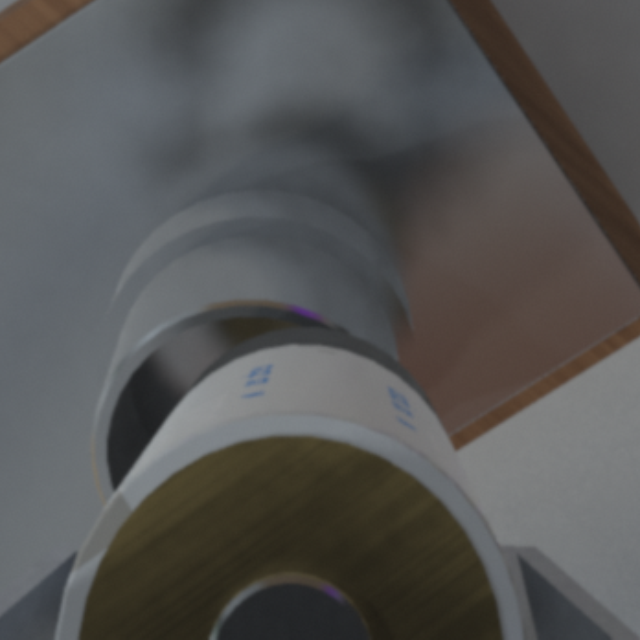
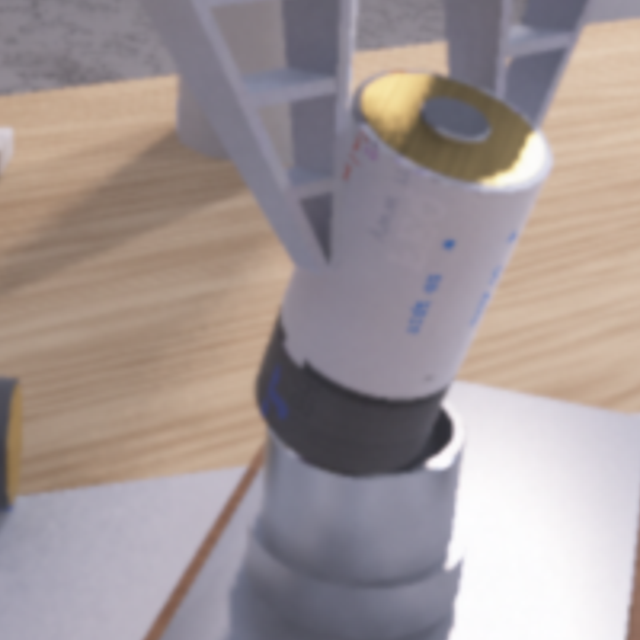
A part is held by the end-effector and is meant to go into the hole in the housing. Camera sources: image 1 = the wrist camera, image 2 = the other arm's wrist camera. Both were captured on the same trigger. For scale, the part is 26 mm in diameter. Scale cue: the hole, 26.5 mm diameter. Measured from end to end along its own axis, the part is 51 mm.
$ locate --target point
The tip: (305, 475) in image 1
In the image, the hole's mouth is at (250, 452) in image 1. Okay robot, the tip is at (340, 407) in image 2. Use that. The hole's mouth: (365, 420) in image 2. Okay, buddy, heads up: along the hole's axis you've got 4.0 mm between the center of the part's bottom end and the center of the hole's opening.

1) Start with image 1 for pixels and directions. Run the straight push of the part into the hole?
Not yet. Swing the part's back end 18° to the far side, pivoting on its tip. Move the part 0.0052 m left. Then guide it straight in.
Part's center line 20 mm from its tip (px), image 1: (301, 528)
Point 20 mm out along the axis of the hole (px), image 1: (238, 581)
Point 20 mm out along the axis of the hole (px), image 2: (376, 298)
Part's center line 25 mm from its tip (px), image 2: (392, 277)
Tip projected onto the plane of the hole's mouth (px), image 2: (338, 430)
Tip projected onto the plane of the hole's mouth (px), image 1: (306, 453)
